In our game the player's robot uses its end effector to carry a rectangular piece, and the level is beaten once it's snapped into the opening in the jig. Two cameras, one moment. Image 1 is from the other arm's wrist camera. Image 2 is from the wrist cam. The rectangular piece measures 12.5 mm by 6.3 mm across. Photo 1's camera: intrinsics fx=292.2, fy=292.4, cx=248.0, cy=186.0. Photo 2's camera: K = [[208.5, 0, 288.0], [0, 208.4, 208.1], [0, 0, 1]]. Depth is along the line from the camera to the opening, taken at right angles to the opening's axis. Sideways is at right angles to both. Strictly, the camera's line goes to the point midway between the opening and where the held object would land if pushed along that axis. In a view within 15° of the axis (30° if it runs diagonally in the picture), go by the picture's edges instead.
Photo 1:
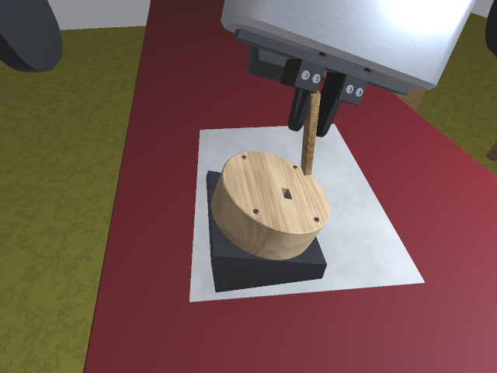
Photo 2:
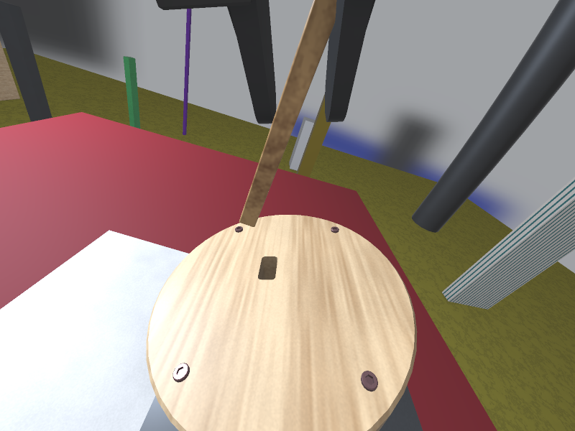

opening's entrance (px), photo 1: (286, 193)
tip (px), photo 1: (305, 170)
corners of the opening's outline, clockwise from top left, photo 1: (280, 187), (288, 188), (292, 199), (284, 198)
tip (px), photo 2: (250, 216)
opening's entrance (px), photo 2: (268, 267)
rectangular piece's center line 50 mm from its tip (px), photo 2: (299, 81)
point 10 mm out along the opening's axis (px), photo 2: (266, 251)
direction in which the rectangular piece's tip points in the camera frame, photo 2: [-0.37, 0.79, 0.49]
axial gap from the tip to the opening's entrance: 29.4 mm
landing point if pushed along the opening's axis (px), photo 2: (258, 266)
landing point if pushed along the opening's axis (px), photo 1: (291, 194)
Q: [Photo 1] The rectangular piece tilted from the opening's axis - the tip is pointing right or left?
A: right
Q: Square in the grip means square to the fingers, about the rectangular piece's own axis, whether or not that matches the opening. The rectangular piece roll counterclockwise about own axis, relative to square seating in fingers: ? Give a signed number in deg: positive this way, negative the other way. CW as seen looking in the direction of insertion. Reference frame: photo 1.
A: 0
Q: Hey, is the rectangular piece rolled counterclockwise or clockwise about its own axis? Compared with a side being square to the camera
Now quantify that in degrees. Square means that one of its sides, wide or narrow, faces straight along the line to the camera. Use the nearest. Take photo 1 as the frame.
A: Hard to tell from this view: somewhere between 10° counterclockwise and 39° counterclockwise. A closer look or another angle would help.
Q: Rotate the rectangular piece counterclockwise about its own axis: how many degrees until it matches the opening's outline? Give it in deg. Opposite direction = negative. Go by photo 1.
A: 0
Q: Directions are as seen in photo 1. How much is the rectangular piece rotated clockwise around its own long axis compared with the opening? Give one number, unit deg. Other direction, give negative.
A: 0
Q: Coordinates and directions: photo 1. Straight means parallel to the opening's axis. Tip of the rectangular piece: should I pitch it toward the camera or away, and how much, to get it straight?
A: Toward, 15°
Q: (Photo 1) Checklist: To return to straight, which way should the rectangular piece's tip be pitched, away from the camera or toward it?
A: The tip should be pitched 15° toward the camera.
